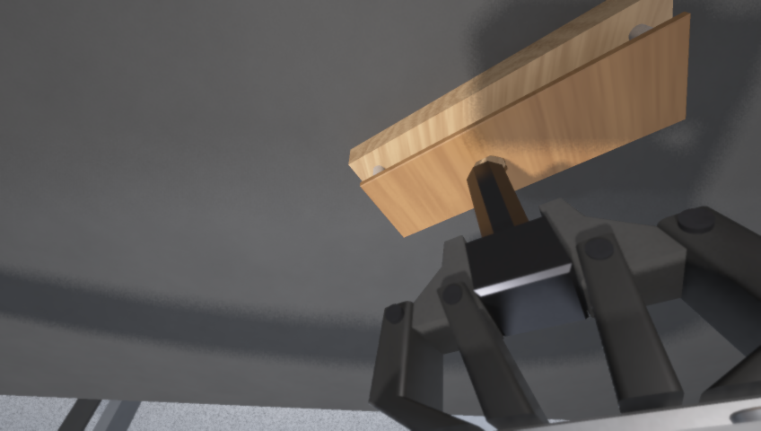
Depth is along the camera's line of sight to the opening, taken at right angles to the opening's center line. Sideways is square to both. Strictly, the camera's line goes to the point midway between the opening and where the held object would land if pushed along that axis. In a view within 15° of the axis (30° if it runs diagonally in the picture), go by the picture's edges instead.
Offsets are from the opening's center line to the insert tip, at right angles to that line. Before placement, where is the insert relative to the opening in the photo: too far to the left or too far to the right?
It's too far to the left.
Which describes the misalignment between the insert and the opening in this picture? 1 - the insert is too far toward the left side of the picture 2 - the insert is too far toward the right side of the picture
1
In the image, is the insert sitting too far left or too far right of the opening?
Left
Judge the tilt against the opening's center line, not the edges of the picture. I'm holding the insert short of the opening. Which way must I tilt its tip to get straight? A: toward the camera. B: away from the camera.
A
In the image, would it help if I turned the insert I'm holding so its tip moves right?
No
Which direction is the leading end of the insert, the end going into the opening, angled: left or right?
right
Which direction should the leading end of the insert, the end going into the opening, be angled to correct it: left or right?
left
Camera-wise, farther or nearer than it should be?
Nearer
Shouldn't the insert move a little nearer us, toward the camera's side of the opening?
No
